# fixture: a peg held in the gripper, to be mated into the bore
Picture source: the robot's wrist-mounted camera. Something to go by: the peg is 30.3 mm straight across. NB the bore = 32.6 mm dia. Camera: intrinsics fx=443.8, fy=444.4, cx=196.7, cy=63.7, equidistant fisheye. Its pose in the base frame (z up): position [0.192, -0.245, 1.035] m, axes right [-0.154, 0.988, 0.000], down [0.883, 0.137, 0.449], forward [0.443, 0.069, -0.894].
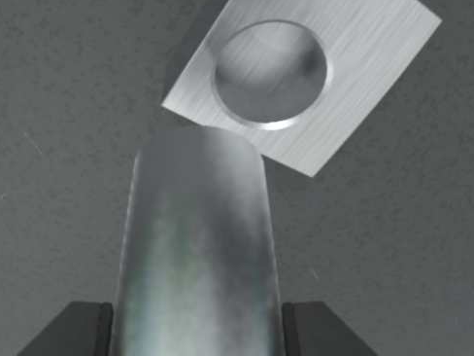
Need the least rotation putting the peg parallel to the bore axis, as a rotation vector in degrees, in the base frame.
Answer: [1, -8, 0]
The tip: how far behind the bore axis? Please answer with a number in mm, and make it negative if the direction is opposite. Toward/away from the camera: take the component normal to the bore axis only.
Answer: +5.0
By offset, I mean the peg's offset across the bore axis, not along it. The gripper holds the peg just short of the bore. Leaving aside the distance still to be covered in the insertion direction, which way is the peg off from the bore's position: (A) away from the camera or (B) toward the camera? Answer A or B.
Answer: A
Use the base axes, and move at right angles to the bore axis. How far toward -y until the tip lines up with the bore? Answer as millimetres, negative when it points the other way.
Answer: -19.2
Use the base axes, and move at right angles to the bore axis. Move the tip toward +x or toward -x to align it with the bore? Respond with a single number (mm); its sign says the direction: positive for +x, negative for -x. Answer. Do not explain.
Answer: -11.8
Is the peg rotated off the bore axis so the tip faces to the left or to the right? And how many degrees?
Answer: Right, 2 degrees
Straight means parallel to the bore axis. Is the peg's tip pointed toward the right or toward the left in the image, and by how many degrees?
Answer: Toward the right, 2°
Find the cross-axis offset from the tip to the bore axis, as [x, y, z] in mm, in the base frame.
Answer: [-11.8, 19.2, 0.0]
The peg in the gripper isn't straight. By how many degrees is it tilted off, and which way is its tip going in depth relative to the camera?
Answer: 8°, tip toward the camera
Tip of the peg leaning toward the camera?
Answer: Yes
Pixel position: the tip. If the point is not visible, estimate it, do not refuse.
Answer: (199, 166)
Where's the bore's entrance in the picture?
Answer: (272, 78)
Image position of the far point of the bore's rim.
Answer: (277, 125)
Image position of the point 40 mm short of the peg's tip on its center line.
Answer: (197, 326)
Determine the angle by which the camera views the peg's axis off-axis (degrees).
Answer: 48 degrees
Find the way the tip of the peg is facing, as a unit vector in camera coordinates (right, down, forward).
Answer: [0.01, -0.57, 0.82]
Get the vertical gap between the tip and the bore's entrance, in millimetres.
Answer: 27.6 mm
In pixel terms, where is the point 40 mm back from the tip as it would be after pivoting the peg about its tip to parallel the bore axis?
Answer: (199, 312)
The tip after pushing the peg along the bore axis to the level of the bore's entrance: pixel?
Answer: (198, 104)
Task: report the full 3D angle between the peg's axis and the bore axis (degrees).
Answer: 8 degrees
